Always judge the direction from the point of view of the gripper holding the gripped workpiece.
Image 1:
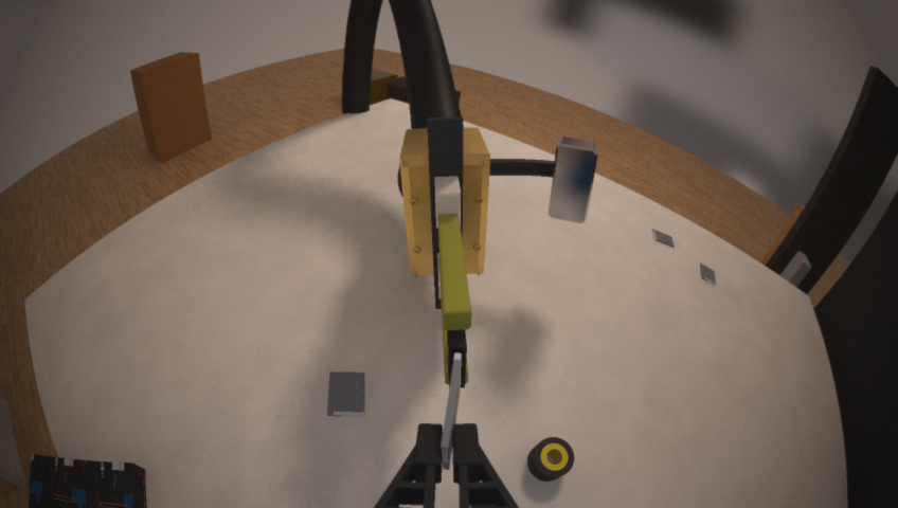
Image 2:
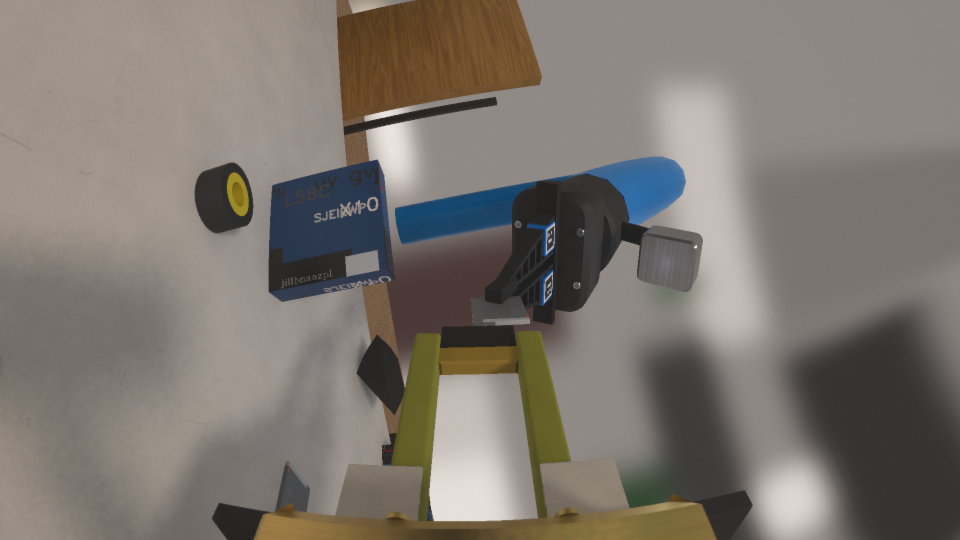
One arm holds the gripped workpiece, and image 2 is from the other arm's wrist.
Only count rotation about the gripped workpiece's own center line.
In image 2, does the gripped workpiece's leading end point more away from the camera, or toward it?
Toward
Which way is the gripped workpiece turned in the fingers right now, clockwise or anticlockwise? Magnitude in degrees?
0°
